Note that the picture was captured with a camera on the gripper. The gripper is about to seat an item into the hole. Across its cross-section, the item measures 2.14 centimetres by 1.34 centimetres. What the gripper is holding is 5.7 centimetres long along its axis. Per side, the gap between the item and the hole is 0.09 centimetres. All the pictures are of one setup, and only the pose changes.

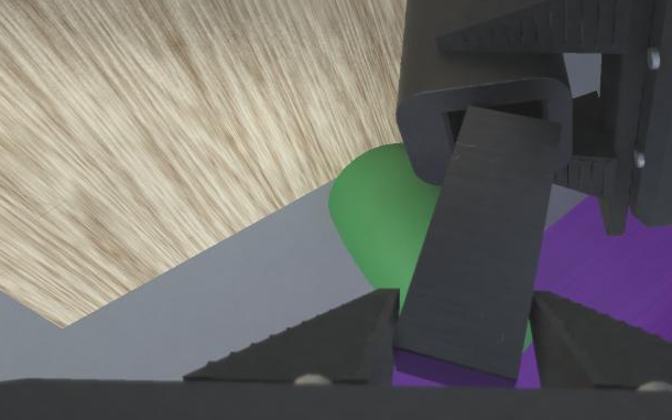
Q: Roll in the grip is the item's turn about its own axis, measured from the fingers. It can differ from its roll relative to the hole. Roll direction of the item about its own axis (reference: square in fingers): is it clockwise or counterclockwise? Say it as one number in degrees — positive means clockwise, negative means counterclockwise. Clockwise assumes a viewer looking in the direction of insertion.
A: 0
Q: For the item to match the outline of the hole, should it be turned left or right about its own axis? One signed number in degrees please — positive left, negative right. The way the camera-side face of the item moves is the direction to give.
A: 11
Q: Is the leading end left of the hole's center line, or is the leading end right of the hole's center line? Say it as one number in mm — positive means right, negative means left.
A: 3
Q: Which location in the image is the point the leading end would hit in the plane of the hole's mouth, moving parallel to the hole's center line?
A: (509, 113)
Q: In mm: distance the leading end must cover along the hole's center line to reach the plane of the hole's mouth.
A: 7 mm

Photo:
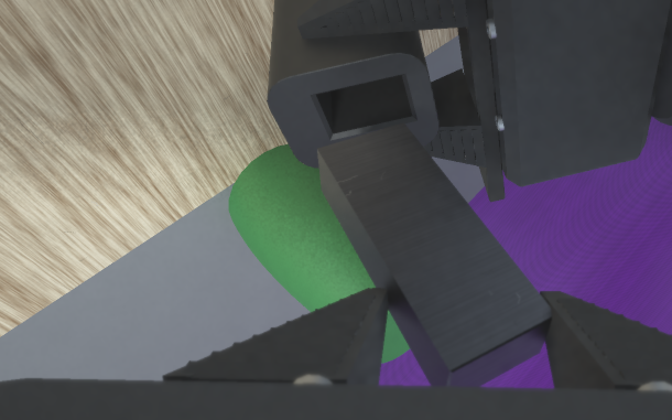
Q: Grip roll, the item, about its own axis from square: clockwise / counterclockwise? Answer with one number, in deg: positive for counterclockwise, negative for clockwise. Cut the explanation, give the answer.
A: -5
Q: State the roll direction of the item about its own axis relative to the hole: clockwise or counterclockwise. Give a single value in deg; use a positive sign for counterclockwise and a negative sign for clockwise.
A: -15
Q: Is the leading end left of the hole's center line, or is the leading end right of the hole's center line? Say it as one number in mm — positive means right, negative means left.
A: -2
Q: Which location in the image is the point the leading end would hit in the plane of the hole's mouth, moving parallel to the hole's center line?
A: (356, 93)
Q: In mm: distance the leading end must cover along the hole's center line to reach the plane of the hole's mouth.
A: 23 mm

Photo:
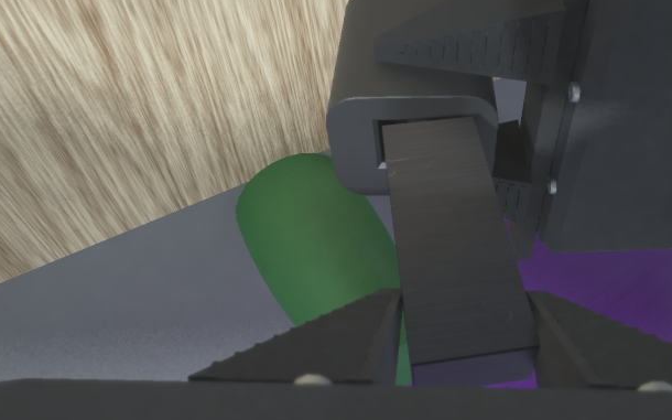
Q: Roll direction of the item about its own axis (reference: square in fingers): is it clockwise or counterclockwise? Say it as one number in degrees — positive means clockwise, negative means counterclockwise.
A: 0
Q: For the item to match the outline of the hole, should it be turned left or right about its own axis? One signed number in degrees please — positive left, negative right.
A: 0
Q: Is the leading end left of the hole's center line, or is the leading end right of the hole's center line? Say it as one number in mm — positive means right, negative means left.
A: 1
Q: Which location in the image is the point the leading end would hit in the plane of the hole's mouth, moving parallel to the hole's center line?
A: (427, 125)
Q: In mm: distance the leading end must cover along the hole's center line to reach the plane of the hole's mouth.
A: 5 mm
